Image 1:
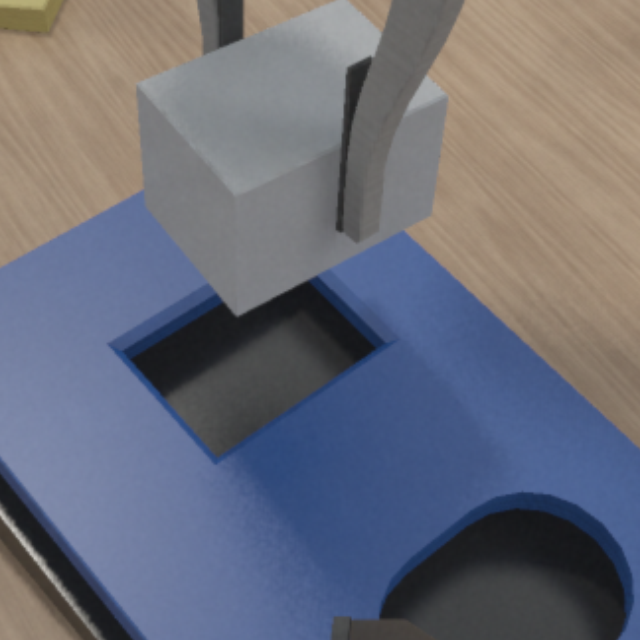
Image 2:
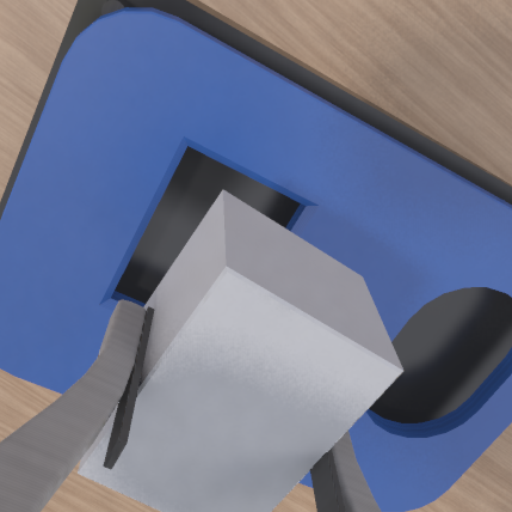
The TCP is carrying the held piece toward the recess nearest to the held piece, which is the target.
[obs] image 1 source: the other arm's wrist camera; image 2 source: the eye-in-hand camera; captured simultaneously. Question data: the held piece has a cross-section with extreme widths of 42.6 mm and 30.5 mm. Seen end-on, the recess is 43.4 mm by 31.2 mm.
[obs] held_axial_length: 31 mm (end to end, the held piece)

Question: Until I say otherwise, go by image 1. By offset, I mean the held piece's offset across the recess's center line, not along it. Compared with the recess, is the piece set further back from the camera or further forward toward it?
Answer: Further back

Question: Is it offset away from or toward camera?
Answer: Away

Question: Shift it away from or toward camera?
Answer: Toward

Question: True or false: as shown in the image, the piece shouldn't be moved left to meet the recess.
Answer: False

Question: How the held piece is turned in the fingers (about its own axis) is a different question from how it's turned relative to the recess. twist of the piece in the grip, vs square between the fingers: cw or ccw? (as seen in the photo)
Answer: cw

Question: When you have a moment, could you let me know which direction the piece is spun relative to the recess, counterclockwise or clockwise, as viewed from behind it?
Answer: Clockwise

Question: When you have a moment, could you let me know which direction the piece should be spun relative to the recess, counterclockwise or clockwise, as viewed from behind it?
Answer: Counterclockwise

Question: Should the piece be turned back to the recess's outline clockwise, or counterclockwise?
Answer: counterclockwise

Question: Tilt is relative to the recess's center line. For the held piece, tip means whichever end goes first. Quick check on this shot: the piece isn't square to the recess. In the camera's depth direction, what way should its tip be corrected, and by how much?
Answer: Away from the camera, 2°

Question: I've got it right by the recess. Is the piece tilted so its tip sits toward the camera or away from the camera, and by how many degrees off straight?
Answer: Tip toward the camera, 2°
